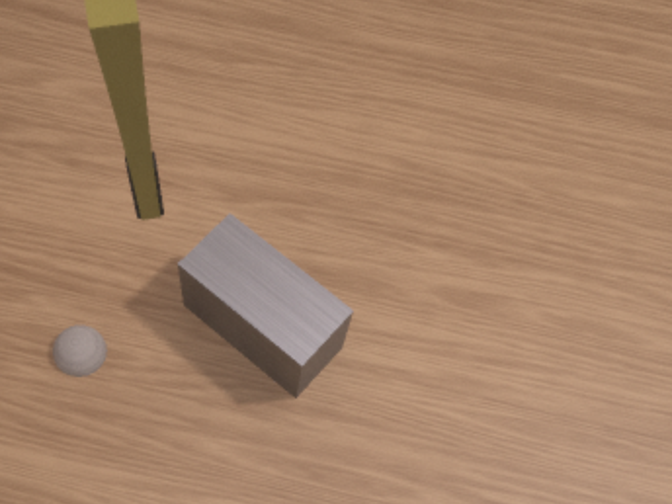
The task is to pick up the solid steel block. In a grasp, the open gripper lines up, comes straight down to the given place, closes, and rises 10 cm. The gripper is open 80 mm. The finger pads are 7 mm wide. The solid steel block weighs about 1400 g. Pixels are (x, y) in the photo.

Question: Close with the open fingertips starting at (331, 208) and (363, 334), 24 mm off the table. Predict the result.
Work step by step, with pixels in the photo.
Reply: Way in: clear.
Between the pads: nothing. They close 5 mm to the side of it.
Answer: The fingers miss it, and close on air.
